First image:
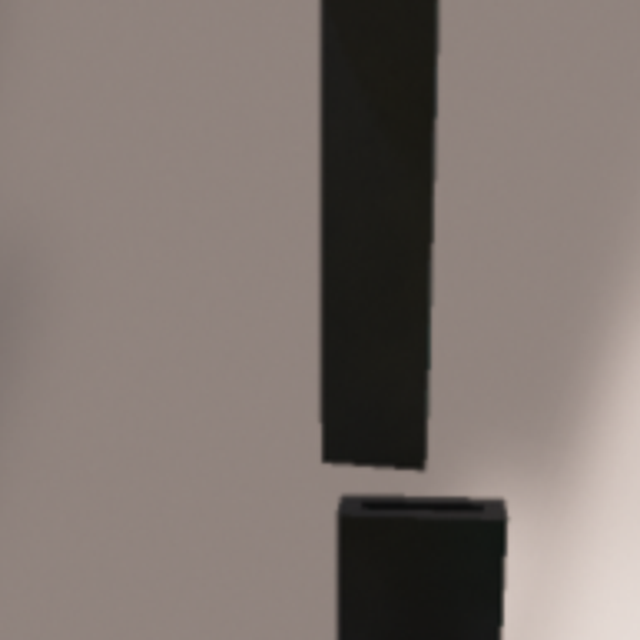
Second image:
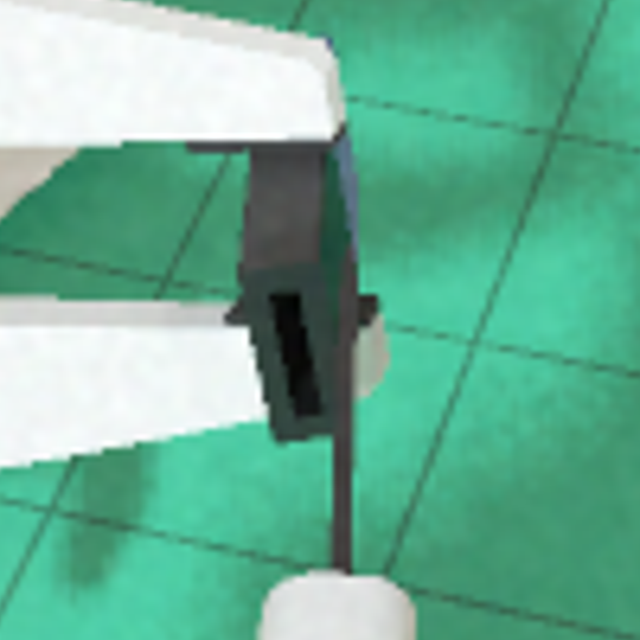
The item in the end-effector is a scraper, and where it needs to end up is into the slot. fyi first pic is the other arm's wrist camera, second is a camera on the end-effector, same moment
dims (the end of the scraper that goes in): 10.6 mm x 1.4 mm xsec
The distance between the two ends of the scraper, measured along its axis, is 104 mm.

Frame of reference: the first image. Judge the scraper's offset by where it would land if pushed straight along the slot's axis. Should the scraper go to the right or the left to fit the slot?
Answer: It should go to the right.
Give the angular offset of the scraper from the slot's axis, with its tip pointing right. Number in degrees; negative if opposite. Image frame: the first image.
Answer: 0
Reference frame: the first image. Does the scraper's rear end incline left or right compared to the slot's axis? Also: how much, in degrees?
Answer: 0 degrees
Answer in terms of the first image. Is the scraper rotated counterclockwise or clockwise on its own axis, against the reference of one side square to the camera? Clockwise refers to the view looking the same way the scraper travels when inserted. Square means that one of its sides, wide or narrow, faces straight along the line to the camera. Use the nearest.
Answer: Clockwise
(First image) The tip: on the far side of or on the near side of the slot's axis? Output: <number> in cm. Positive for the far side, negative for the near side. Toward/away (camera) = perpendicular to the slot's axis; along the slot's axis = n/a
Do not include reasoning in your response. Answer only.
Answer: +0.53
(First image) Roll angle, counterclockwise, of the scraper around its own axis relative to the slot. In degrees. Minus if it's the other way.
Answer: -11
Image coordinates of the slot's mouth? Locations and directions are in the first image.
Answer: [422, 506]
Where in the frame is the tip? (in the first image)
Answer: [373, 466]
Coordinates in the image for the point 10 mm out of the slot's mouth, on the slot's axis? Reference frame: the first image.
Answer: [425, 404]
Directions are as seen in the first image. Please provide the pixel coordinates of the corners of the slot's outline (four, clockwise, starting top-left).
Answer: [362, 501], [483, 504], [484, 512], [360, 508]
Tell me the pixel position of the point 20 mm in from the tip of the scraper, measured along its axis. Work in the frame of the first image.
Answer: [376, 260]
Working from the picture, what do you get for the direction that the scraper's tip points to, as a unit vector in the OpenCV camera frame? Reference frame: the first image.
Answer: [-0.02, 0.95, 0.32]
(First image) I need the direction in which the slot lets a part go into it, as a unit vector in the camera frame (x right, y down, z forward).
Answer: [-0.02, 0.95, 0.32]
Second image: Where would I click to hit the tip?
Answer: [348, 306]
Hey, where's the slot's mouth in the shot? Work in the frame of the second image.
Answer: [296, 355]
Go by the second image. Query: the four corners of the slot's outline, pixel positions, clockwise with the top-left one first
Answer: [267, 293], [298, 288], [323, 414], [294, 418]
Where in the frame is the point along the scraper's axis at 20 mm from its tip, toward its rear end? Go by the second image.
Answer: [344, 436]
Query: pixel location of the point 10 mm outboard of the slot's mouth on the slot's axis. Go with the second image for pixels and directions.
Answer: [292, 417]
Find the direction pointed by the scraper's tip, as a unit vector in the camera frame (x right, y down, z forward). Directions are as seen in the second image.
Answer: [0.02, -0.62, 0.78]
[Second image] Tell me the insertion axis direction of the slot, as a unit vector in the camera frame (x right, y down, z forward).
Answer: [0.02, -0.62, 0.78]
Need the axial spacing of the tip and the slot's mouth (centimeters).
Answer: 0.24
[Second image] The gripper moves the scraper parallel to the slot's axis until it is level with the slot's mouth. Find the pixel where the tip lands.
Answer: [348, 291]
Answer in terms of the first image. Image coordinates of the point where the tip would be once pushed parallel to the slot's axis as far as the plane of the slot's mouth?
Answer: [373, 489]
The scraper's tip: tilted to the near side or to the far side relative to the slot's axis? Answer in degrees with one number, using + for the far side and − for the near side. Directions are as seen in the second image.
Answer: 0
